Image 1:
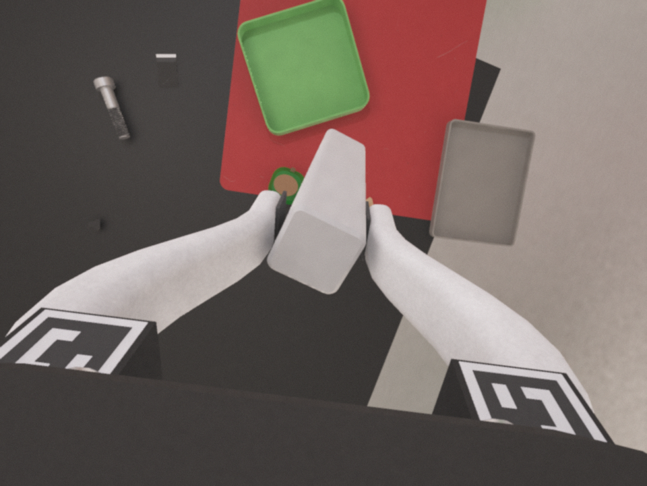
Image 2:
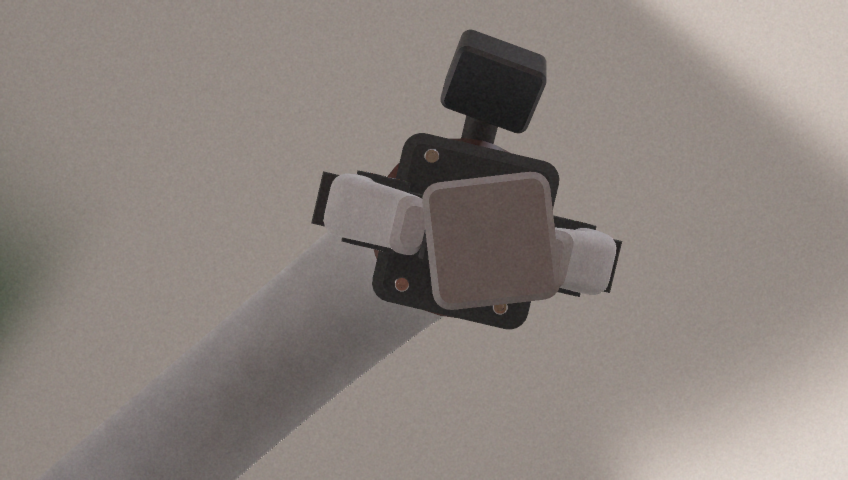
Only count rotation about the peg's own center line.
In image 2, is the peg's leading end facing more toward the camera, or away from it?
toward
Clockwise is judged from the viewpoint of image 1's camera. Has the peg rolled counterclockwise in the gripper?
no
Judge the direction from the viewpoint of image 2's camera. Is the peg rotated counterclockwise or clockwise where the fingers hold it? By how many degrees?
counterclockwise, 20 deg
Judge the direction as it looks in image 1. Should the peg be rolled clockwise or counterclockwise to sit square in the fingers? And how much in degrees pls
counterclockwise, 20 deg
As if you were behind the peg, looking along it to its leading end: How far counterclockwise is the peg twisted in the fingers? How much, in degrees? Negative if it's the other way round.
-20
